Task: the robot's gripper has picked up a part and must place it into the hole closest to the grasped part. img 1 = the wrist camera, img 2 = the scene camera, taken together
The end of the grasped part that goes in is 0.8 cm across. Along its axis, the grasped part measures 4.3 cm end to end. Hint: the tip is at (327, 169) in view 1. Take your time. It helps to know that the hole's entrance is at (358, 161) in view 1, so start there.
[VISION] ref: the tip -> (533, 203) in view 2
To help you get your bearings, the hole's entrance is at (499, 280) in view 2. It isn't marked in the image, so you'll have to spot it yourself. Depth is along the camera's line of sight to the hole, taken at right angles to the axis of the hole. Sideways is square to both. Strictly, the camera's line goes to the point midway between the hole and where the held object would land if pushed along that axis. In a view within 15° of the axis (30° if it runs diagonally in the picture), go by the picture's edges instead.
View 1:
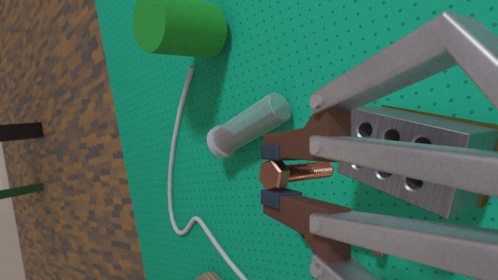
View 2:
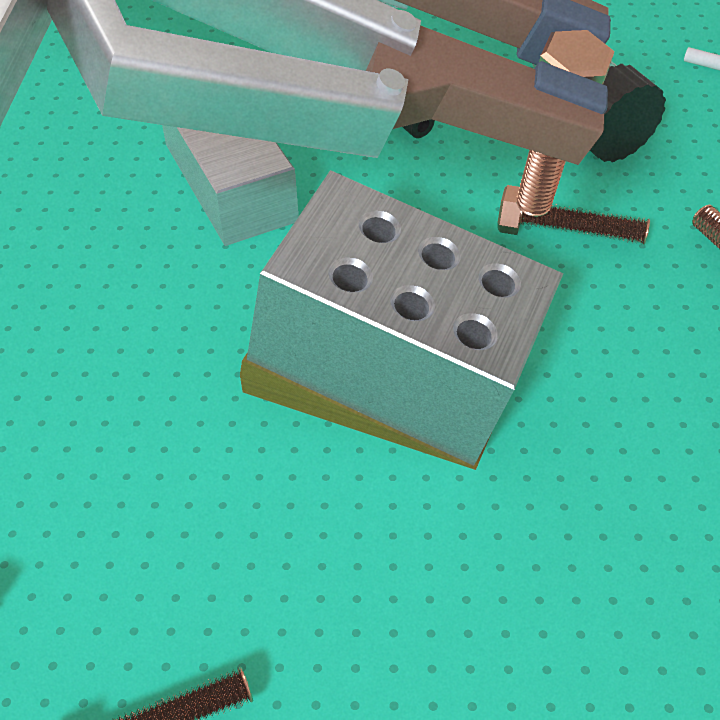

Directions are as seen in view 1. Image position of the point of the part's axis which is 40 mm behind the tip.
(273, 175)

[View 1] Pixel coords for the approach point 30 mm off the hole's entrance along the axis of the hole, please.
(321, 167)

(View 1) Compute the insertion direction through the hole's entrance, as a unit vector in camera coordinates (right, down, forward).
[0.81, -0.07, 0.58]

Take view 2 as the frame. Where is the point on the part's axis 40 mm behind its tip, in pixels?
(575, 62)

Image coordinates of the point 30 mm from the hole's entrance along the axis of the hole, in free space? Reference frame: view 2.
(539, 192)

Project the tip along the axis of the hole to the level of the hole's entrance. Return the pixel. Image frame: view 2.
(501, 275)

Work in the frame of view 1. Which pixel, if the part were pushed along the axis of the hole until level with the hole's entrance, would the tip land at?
(357, 164)

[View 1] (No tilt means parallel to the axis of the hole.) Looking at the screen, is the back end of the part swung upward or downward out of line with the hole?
upward

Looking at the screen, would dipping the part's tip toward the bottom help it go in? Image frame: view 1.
No

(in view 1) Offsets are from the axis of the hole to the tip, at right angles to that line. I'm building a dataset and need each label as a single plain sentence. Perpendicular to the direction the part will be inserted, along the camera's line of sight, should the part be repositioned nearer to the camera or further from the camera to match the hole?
It should be repositioned nearer to the camera.

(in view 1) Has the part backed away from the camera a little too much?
Yes

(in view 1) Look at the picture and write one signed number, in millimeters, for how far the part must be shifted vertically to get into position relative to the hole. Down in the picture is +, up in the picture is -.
-2 mm

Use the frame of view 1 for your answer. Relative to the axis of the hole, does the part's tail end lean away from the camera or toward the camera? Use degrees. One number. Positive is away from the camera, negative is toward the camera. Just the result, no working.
-7

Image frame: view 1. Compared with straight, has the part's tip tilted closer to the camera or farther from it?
Farther from the camera.

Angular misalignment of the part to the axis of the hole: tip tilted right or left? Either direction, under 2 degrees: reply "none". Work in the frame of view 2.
right

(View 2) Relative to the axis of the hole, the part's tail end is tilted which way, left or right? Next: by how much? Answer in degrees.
left, 5 degrees

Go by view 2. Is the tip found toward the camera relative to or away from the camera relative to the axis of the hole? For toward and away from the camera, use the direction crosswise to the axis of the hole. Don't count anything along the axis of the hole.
away

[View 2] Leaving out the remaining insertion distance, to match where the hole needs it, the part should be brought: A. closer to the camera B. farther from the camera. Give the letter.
A
